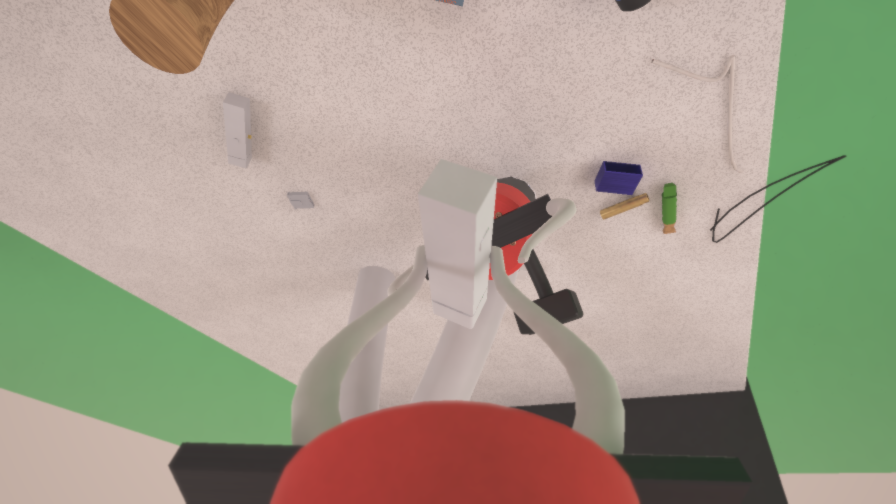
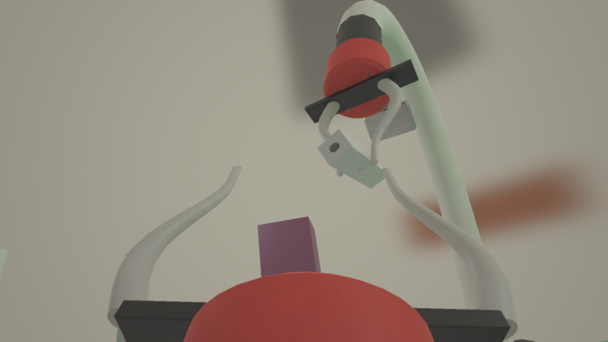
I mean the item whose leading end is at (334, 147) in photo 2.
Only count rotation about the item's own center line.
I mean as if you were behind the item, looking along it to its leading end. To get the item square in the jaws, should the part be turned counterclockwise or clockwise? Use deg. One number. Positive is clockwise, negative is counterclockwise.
-24.0
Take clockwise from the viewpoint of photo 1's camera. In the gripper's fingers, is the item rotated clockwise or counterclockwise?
clockwise
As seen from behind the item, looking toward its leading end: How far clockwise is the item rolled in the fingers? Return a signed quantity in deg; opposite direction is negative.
+24.0
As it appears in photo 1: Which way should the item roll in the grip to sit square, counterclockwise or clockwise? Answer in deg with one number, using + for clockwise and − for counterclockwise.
-24.0
